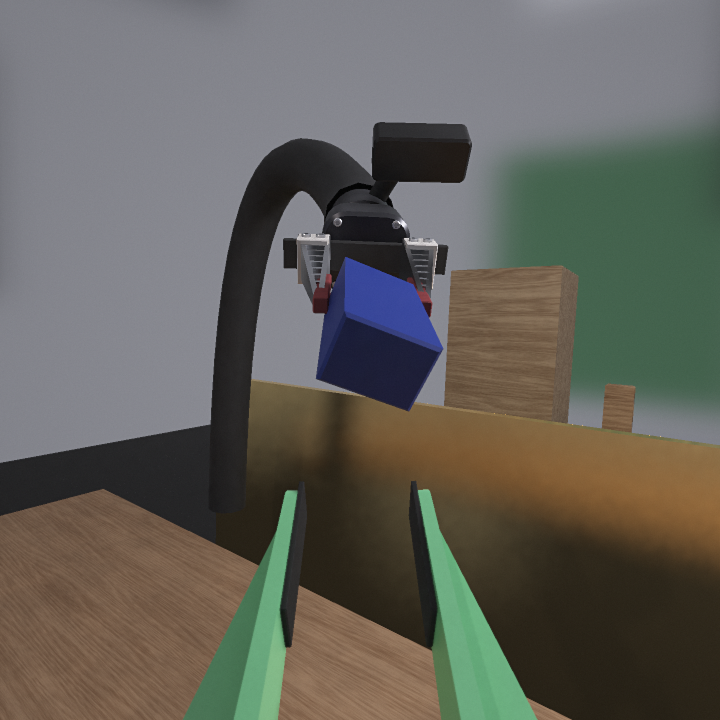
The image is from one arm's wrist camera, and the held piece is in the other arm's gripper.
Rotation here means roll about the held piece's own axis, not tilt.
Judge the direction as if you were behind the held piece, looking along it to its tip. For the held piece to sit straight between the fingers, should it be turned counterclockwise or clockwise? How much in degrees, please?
Clockwise, 20°

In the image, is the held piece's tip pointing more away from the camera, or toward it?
Toward

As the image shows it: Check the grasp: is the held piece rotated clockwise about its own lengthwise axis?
Yes
